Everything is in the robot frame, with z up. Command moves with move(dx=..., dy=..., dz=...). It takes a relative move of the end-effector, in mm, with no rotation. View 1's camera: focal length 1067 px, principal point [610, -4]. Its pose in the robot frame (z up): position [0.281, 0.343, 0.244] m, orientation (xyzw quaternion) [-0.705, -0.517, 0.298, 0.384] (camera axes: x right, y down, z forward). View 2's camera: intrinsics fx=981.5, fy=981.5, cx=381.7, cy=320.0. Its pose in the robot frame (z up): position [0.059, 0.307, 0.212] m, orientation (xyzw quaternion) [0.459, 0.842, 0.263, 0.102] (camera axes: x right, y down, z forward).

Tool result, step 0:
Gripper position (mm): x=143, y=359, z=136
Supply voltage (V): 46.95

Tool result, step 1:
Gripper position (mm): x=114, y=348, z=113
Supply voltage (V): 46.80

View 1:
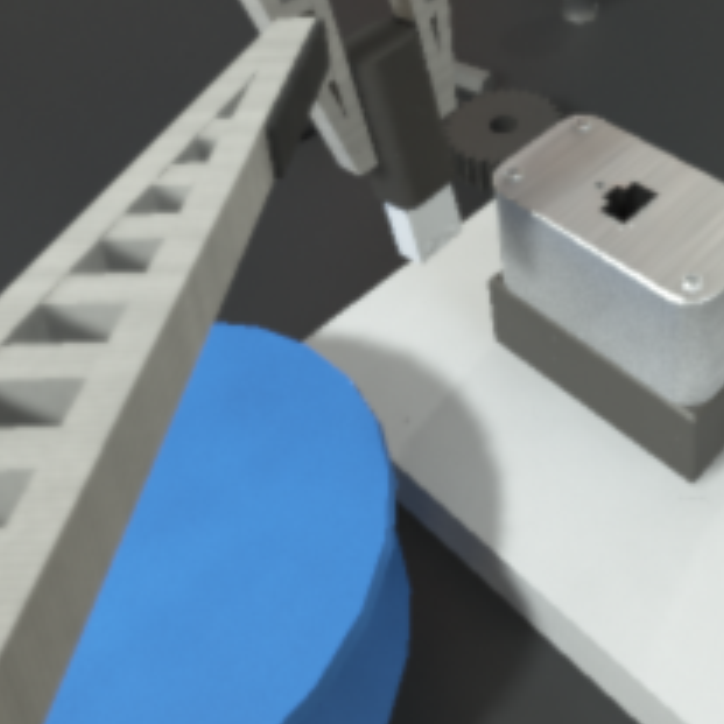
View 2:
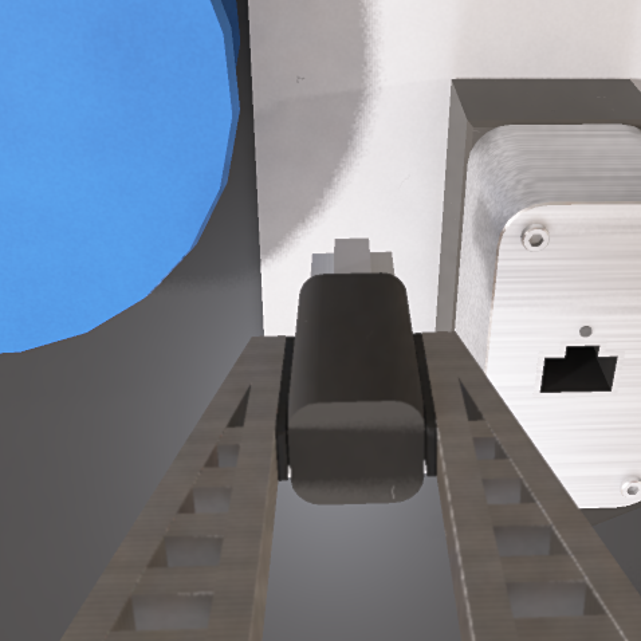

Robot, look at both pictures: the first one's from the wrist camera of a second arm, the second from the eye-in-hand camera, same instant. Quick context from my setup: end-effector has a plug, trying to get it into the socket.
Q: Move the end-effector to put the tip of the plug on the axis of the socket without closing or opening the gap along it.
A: move(dx=-2, dy=43, dz=0)

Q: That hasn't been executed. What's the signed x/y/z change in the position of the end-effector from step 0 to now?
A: x=-29, y=-11, z=-23
